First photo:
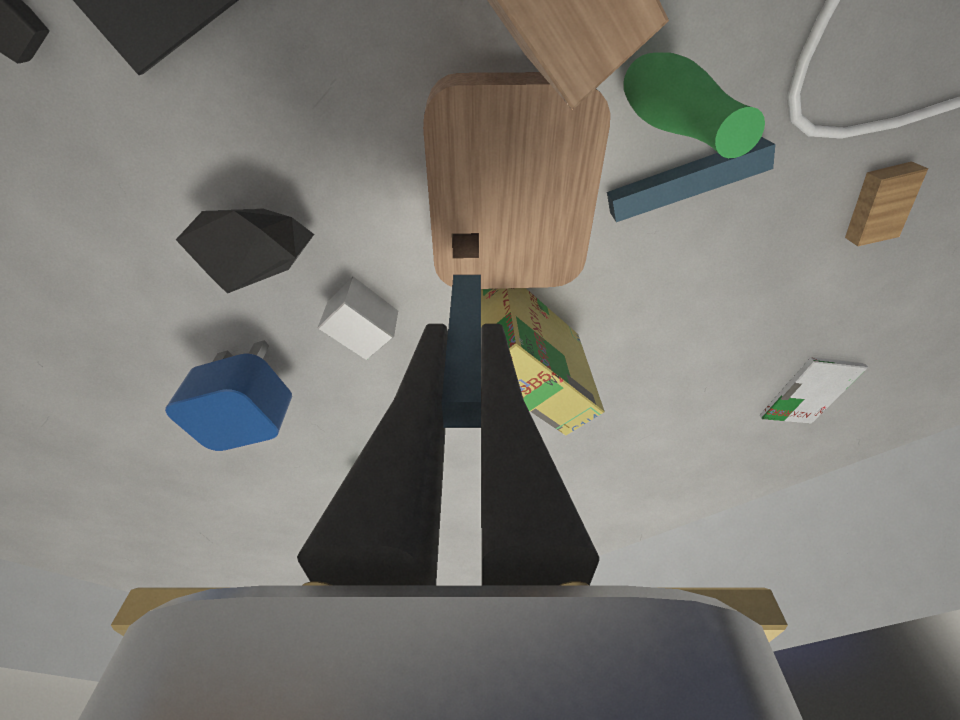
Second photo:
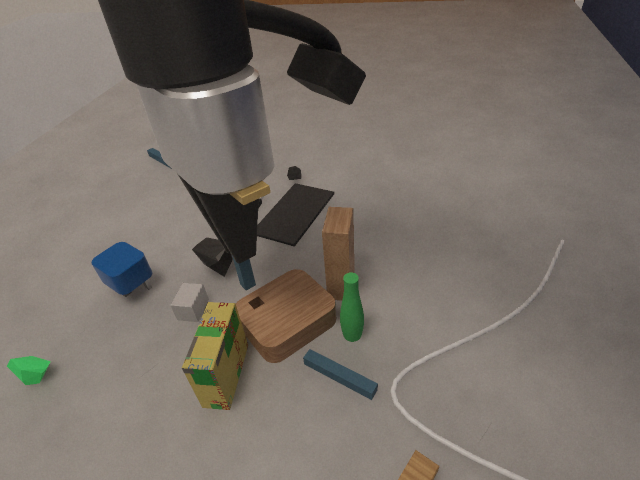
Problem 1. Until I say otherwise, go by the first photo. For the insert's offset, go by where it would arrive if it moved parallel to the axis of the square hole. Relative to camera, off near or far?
Far

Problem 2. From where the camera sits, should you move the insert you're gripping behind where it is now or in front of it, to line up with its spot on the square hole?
In front

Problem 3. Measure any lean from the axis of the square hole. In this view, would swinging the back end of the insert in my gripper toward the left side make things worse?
Yes

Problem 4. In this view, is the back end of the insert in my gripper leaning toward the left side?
Yes
